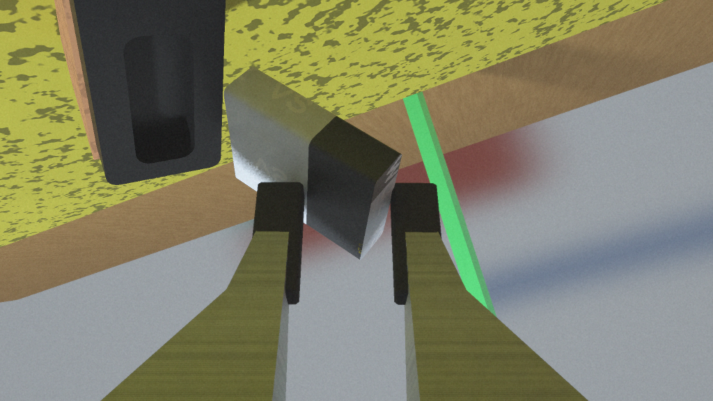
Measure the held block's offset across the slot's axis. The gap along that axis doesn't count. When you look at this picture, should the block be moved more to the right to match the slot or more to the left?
left
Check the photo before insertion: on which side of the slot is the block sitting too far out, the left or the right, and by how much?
The right, 14.0 mm
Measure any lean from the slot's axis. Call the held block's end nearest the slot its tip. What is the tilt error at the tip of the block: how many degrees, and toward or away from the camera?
10° toward the camera
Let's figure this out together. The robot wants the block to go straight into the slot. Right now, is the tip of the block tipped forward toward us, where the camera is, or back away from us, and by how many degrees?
Forward toward us, 10 degrees.
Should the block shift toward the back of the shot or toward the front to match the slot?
Toward the front
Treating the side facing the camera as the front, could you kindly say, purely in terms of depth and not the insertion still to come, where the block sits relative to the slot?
Behind it
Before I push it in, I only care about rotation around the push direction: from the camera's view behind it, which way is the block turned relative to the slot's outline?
Counterclockwise
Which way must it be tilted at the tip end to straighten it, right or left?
right
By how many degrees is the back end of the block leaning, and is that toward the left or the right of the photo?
27°, toward the right.
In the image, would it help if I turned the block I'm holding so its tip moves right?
Yes
